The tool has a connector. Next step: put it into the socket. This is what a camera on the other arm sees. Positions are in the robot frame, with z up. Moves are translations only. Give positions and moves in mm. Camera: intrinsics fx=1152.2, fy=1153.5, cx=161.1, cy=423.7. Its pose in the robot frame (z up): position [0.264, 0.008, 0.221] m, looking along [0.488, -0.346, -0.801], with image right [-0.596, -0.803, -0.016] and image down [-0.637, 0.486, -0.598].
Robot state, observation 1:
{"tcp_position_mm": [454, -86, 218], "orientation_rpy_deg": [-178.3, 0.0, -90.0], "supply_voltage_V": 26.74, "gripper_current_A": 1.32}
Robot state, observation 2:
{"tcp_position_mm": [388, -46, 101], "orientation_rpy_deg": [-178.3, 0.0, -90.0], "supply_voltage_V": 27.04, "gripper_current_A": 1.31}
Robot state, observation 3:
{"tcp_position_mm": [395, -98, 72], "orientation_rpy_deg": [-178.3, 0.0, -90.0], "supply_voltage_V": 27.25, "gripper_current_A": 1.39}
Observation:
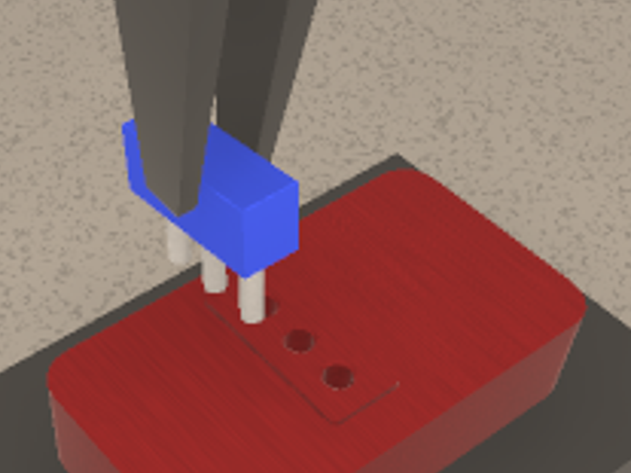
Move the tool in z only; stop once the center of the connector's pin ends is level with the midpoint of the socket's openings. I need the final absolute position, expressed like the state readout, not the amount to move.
[395, -98, 67]

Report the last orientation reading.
[-178.3, 0.0, -90.0]

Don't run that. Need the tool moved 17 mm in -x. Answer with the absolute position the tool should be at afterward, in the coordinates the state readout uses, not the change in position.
[378, -98, 72]

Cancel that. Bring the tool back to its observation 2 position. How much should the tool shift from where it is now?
[-7, 52, 29]
